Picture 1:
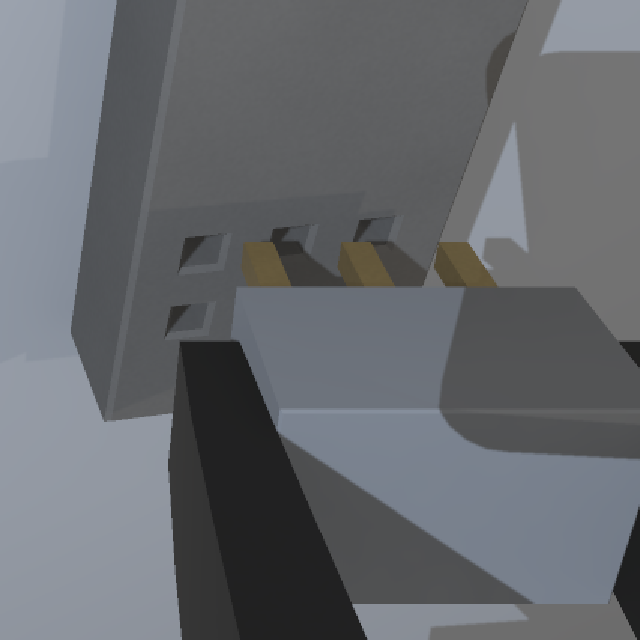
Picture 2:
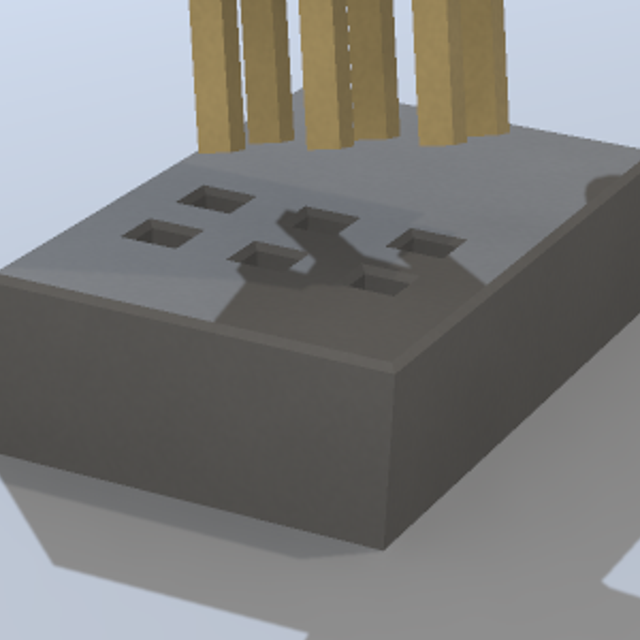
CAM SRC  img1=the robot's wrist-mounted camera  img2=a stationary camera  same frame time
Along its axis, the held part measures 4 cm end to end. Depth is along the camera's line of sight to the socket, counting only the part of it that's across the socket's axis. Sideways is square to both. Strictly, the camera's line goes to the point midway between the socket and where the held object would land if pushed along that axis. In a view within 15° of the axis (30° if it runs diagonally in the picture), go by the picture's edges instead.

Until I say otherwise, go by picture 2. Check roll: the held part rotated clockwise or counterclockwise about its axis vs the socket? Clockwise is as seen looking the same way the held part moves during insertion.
Counterclockwise
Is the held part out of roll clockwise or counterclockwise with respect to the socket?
Counterclockwise
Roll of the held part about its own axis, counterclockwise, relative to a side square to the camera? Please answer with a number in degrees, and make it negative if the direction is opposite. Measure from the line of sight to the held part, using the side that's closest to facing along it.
-23
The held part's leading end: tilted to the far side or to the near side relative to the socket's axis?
Near side
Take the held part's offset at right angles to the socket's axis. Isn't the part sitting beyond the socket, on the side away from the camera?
Yes
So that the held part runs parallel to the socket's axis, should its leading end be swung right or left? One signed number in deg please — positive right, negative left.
-6
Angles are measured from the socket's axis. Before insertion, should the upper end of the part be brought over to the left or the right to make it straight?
right
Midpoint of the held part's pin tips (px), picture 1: (347, 296)
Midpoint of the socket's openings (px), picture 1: (282, 279)
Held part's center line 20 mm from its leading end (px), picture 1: (393, 391)
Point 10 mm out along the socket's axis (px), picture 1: (312, 331)
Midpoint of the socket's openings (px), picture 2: (294, 238)
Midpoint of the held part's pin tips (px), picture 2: (354, 143)
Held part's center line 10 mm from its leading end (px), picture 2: (349, 43)
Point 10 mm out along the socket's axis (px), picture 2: (299, 144)
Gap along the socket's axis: 9 mm
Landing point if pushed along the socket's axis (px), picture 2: (349, 230)
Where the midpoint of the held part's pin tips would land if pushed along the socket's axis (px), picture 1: (316, 247)
